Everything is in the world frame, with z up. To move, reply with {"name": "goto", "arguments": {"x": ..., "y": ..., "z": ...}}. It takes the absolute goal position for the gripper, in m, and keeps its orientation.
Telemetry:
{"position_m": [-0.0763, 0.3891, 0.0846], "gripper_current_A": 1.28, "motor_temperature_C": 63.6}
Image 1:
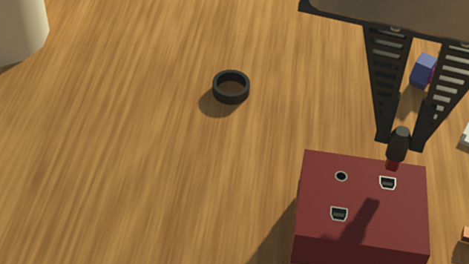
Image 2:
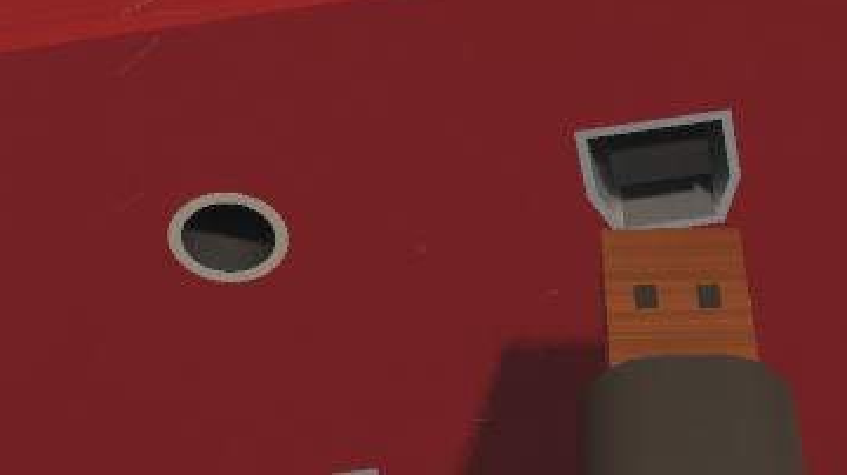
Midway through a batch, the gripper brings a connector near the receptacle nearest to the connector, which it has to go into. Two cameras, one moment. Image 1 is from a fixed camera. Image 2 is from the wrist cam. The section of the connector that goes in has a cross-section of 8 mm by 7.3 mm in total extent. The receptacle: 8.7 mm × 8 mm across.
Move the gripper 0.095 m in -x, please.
{"name": "goto", "arguments": {"x": -0.1713, "y": 0.3891, "z": 0.0846}}
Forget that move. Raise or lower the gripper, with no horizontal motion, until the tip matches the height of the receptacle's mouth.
{"name": "goto", "arguments": {"x": -0.0763, "y": 0.3891, "z": 0.0725}}
